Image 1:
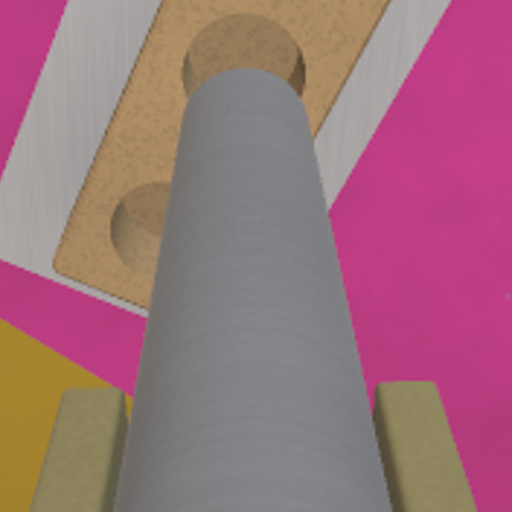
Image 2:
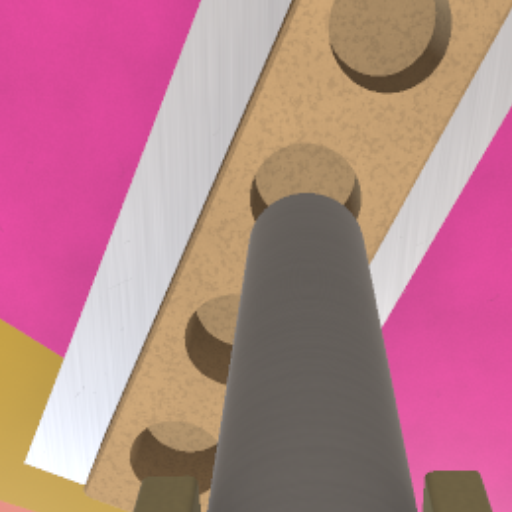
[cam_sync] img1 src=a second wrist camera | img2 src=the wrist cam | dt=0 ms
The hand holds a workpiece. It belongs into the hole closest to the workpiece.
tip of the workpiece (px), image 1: [245, 131]
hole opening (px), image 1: [243, 76]
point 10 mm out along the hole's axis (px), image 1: [244, 89]
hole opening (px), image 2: [305, 200]
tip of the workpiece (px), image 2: [306, 249]
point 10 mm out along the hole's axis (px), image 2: [305, 211]
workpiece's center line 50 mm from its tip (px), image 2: [308, 359]
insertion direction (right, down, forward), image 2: [-0.02, -0.50, 0.87]
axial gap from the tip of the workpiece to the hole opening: 37.1 mm
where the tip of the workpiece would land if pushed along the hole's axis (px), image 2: [305, 199]
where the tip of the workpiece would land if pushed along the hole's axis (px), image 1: [243, 76]
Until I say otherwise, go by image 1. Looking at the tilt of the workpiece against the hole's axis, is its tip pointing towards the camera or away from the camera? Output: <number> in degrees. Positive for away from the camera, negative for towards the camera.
1
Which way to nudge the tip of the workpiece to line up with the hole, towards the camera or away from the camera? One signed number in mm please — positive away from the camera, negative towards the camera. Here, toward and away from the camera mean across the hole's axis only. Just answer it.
-0.1
